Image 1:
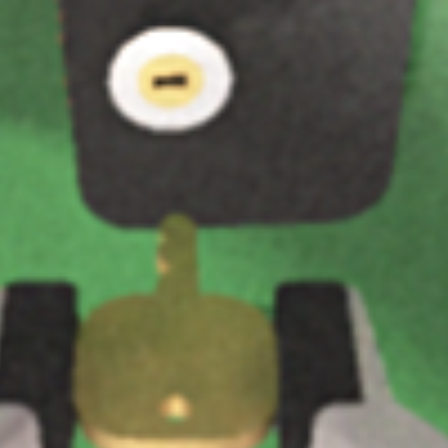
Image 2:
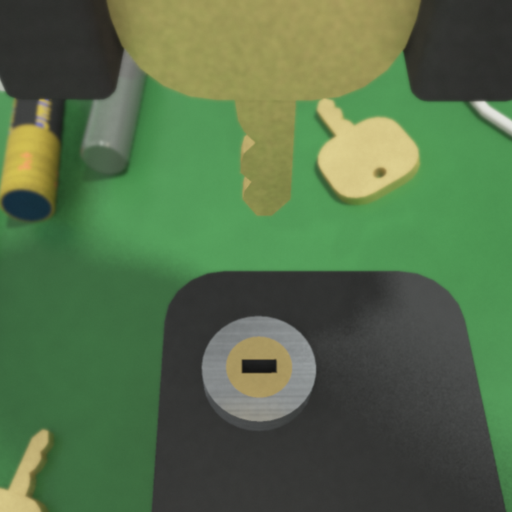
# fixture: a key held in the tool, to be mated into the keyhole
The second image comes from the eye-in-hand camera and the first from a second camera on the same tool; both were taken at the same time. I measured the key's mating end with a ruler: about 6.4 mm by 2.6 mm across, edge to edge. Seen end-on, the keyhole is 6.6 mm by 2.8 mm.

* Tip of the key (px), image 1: (175, 220)
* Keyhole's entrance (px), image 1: (170, 81)
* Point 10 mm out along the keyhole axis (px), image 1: (172, 115)
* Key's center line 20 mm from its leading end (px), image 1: (175, 312)
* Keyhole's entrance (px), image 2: (259, 366)
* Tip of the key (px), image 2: (264, 207)
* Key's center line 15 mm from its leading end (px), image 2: (264, 112)
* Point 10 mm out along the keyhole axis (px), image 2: (260, 343)
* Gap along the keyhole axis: 41.5 mm
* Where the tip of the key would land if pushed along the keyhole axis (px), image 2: (256, 347)
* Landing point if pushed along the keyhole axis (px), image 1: (167, 63)
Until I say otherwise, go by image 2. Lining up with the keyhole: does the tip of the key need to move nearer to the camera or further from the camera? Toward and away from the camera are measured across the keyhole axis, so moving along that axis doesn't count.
Nearer
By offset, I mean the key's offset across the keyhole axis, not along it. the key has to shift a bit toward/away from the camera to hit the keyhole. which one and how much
toward, 3.9 mm
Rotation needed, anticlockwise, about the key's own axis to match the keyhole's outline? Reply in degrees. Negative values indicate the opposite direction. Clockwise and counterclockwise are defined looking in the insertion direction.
1
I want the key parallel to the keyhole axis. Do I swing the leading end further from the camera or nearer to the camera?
Further
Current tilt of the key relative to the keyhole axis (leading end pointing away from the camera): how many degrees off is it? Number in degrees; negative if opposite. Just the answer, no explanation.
-2
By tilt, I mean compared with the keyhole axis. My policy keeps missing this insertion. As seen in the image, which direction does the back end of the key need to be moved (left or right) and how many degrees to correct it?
Right, 2 degrees
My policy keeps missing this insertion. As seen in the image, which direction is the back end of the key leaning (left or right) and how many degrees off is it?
Left, 2 degrees
